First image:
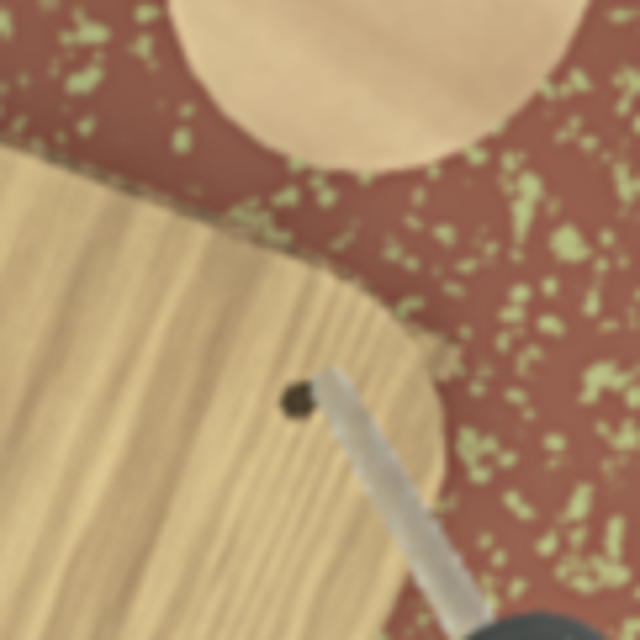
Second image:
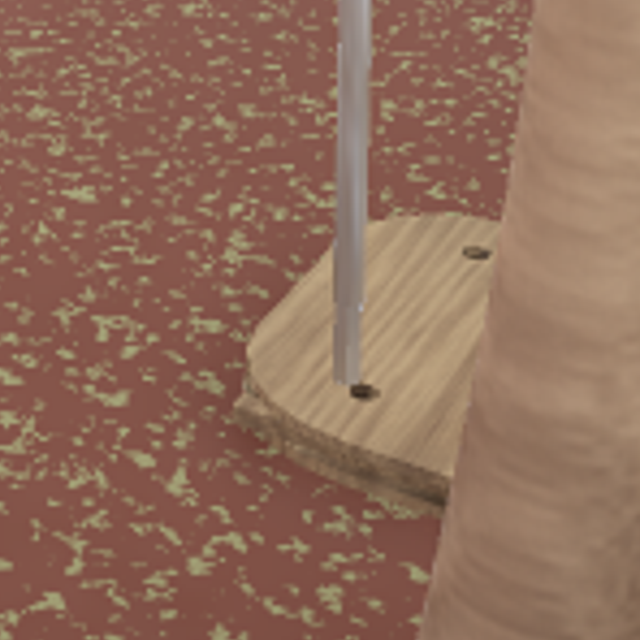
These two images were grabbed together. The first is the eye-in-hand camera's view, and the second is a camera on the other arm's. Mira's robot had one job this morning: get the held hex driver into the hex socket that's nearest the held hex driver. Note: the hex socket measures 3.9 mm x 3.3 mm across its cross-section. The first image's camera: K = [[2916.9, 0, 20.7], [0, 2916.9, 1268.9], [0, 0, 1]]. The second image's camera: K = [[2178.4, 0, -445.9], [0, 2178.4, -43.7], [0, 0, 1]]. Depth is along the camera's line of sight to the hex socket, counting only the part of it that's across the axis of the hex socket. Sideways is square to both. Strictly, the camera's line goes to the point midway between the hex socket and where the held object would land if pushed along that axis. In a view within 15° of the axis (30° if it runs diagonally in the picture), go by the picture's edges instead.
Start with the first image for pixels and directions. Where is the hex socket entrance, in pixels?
[299, 401]
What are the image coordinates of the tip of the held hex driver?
[328, 384]
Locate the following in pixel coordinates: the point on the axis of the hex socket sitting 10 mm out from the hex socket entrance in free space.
[314, 439]
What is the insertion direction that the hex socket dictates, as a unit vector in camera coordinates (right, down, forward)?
[-0.04, -0.55, 0.83]
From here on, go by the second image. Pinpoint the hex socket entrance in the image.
[363, 391]
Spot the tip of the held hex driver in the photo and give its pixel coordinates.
[346, 380]
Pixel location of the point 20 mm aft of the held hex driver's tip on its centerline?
[350, 217]
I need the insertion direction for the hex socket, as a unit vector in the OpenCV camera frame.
[0.04, 0.93, 0.37]
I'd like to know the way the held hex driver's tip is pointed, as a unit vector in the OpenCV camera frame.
[0.10, 0.94, 0.32]
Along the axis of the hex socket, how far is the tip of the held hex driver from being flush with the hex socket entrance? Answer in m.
0.0025 m
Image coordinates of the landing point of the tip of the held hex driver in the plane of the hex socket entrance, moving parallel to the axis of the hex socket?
[344, 399]
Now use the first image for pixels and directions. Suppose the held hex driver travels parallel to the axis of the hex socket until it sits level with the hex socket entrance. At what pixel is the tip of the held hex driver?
[324, 375]
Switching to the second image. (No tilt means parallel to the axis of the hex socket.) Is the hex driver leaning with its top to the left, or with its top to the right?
Top to the left
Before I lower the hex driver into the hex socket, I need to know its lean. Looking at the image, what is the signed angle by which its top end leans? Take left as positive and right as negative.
4°
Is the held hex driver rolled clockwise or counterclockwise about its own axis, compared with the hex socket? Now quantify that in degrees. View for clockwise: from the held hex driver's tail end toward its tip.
Can't tell exactly from this view: somewhere between 3° clockwise and 29° counterclockwise. I'd look again from closer, or from another side.
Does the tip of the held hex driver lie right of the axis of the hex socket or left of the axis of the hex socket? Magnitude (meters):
0.0018 m left
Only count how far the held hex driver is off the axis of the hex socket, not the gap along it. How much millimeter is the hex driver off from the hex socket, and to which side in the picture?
1.8 mm to the left
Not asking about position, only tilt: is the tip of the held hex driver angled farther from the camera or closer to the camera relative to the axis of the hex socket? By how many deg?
1° closer
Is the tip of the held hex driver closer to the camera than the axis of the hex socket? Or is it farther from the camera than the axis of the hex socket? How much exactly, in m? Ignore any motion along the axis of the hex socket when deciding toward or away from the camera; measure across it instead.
0.0023 m closer
